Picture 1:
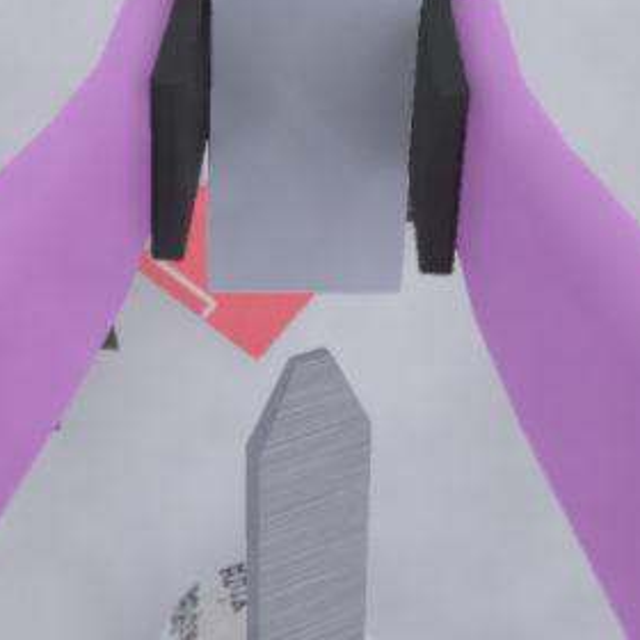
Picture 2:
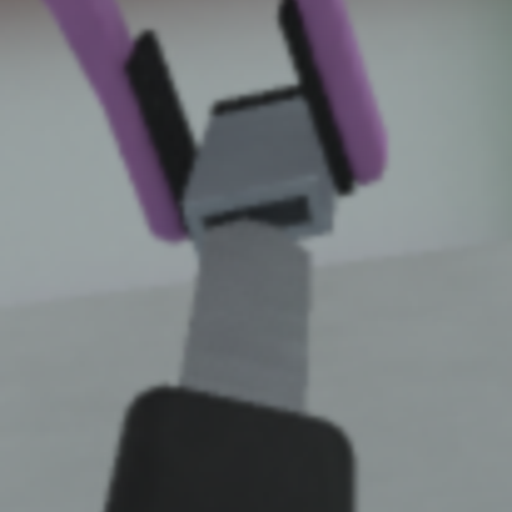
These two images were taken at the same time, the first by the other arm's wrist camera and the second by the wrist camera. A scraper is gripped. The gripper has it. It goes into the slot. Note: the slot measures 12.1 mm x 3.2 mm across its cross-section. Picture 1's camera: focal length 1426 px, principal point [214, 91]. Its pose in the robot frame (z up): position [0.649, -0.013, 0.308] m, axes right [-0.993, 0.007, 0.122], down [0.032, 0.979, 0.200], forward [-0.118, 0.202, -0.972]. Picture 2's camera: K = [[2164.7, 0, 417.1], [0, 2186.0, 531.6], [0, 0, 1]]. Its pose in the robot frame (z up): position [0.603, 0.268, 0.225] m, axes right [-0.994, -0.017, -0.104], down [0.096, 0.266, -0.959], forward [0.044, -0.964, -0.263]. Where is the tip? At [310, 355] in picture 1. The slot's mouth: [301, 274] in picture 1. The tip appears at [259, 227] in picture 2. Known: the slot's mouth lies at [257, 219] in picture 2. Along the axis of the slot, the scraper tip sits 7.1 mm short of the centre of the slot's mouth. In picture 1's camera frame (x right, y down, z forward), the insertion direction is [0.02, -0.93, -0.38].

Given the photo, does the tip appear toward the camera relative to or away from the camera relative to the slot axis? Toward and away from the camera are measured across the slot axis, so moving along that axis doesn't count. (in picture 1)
Toward
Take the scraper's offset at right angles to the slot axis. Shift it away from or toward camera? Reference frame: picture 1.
Away
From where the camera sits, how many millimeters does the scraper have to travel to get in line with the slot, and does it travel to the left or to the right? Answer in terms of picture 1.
1 mm, to the left
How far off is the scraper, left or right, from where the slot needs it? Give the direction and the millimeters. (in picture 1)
1 mm right
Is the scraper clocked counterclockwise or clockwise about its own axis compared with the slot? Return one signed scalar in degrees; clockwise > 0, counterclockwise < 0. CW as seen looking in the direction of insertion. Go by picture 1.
26
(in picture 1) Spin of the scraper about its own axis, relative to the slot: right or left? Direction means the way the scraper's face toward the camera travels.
Right
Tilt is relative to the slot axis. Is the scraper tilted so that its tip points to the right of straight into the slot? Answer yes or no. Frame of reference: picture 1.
no
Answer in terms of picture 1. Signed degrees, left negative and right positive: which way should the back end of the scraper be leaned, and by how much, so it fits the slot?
-2°
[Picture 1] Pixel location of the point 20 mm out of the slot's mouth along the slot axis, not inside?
[292, 473]
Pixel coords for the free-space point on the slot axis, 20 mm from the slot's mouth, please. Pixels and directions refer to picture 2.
[244, 279]
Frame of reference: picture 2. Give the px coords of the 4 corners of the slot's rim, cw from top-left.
[201, 216], [306, 194], [313, 222], [208, 243]
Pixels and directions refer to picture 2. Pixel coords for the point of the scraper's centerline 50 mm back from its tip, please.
[240, 409]
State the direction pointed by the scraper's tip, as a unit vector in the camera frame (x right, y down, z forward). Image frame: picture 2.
[-0.03, -0.44, 0.90]
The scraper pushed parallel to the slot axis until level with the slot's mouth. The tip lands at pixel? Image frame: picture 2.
[263, 207]
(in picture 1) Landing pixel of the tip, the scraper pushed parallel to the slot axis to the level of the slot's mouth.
[314, 281]
